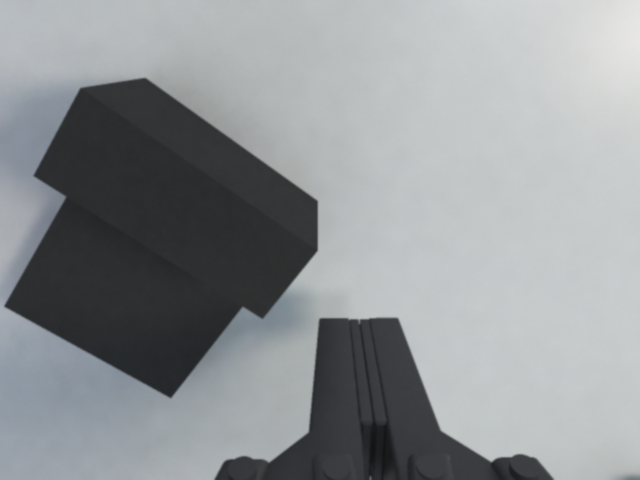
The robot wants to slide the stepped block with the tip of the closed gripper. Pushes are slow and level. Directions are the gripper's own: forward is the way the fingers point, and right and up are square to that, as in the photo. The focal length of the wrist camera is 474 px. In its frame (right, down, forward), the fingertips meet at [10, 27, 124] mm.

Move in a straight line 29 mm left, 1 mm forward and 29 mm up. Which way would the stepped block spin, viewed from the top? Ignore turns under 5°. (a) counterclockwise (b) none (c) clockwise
a
